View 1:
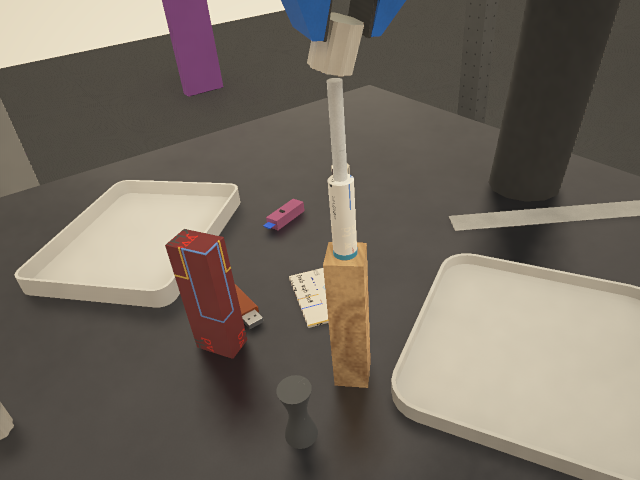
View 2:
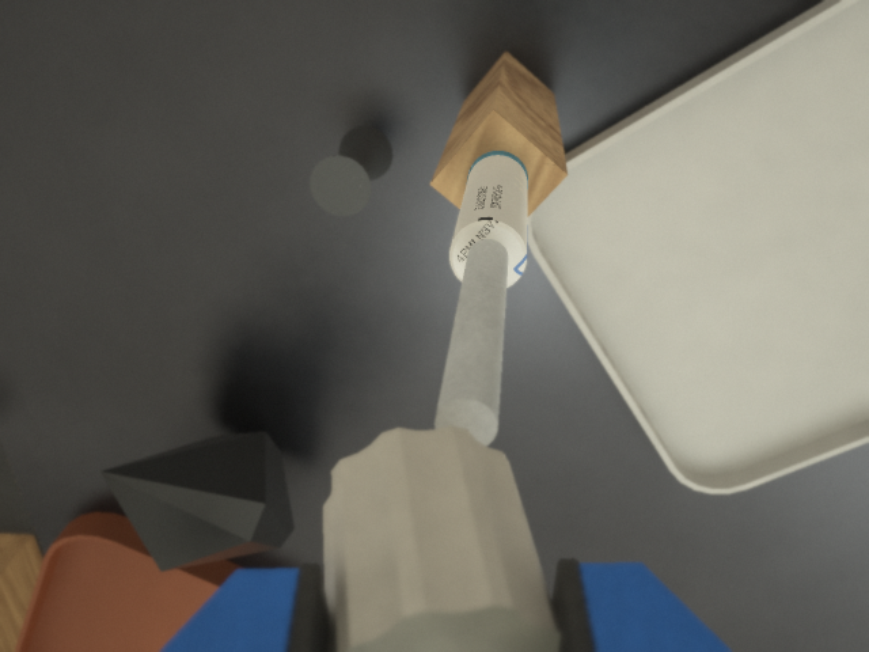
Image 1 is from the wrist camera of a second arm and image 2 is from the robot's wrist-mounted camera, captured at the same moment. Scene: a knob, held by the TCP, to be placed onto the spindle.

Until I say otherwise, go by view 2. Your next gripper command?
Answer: Tilt the knob's back end 15° left and 6° toward the camera, pivoting on its leading end. Move the knob 3.7 mm right and 4.6 mm toward the camera. Then push it straight on.
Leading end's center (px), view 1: (329, 68)
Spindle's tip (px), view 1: (334, 80)
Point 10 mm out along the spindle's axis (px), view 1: (332, 56)
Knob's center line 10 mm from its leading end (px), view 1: (335, 44)
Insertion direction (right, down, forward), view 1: [0.08, 0.82, 0.57]
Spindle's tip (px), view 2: (466, 425)
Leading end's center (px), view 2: (419, 493)
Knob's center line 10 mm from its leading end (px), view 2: (432, 575)
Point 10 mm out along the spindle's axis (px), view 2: (458, 485)
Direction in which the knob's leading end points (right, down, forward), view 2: [-0.14, -0.56, 0.81]
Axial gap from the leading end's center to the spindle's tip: 6.7 mm
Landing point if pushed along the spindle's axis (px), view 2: (426, 453)
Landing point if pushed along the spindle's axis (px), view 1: (330, 84)
